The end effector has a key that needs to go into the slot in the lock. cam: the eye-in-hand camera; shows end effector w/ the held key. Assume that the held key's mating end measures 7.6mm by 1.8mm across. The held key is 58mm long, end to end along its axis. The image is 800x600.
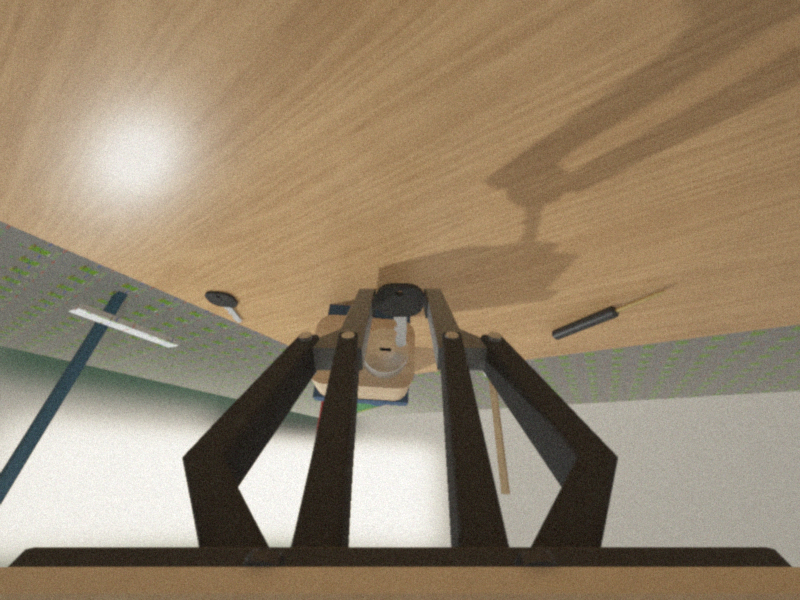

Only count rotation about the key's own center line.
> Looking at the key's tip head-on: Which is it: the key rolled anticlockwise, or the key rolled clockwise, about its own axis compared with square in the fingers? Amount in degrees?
Anticlockwise, 1 degree
